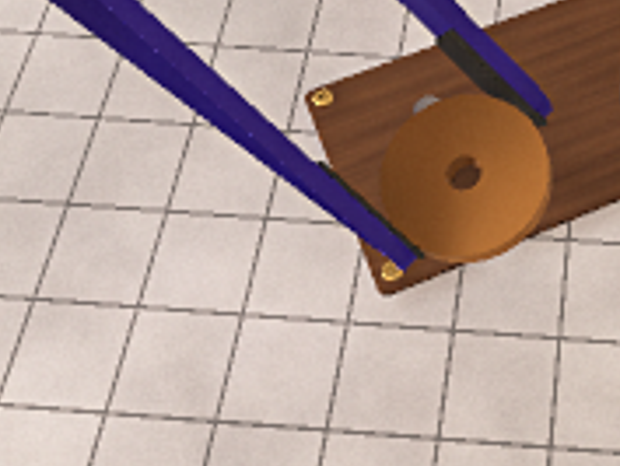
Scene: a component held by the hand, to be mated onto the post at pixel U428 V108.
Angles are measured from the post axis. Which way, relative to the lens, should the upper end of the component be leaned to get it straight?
Away from the lens

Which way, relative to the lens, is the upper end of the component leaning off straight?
Toward the lens

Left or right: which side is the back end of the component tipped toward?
Left

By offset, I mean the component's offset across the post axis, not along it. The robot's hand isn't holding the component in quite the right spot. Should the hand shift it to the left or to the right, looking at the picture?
It should shift it to the left.

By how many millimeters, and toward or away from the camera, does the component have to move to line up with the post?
32 mm away from the camera.

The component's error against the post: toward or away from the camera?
Toward

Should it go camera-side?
No.
